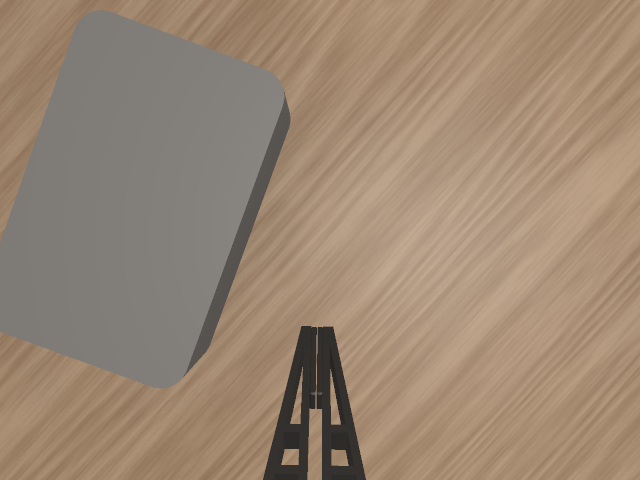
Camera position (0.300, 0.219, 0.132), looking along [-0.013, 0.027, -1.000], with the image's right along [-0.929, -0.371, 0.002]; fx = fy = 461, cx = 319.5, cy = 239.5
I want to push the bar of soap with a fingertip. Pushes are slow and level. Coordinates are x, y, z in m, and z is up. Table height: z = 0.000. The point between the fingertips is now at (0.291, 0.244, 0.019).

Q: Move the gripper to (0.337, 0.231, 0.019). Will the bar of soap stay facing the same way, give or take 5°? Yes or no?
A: Yes

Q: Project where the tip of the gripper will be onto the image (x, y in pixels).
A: (161, 218)

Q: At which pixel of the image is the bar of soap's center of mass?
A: (149, 203)
